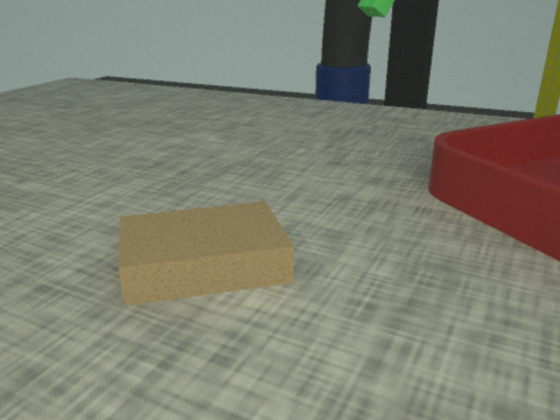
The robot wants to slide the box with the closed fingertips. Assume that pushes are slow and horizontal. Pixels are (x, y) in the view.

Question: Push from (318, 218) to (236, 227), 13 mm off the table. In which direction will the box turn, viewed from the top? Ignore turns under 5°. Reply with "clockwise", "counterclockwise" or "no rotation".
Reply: counterclockwise
